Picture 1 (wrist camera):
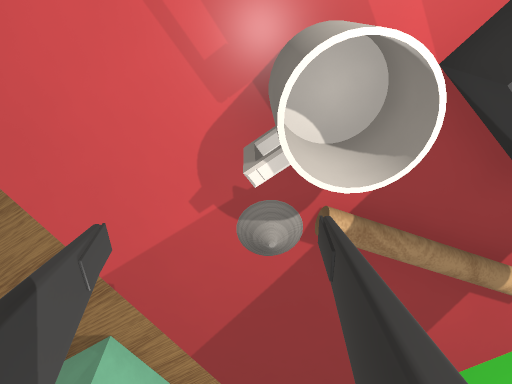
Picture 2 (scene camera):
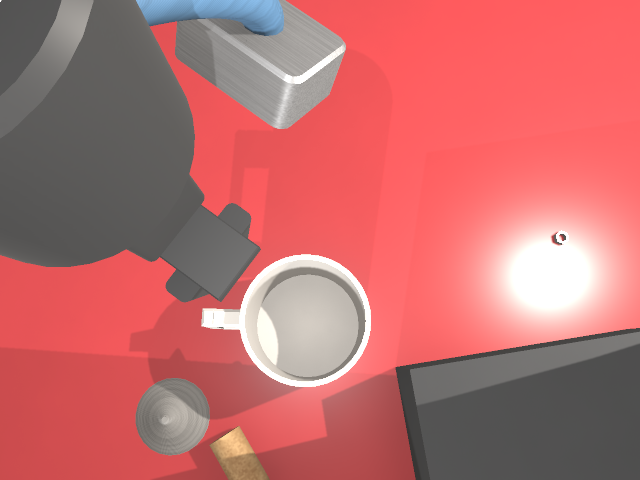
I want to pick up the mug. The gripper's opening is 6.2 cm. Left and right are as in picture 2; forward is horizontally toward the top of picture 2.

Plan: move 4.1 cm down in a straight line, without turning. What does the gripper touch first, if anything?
Nothing
